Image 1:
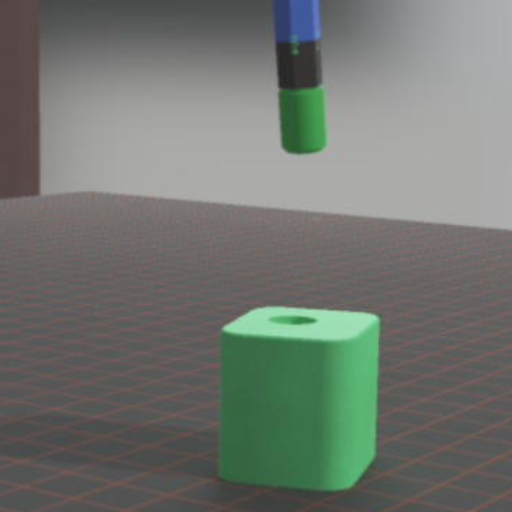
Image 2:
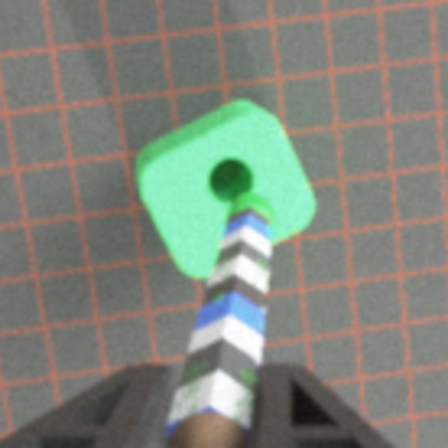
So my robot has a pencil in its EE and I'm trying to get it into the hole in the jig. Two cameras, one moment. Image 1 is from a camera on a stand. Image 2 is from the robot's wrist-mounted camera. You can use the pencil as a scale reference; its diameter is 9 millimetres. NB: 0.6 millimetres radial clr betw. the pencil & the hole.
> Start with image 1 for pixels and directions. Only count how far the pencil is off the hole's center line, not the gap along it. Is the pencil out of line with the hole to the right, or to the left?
right
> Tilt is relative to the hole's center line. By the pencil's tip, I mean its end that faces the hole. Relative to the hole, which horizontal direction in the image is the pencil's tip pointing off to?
Right
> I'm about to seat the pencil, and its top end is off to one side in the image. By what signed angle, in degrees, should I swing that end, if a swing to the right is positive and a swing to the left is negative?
5°
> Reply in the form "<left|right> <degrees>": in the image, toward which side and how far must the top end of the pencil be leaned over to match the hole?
right 5
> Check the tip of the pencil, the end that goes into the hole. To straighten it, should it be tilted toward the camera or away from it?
Toward the camera
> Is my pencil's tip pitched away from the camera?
Yes.
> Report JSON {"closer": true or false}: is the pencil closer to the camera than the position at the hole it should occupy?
{"closer": true}
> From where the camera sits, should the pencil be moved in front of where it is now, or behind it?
behind
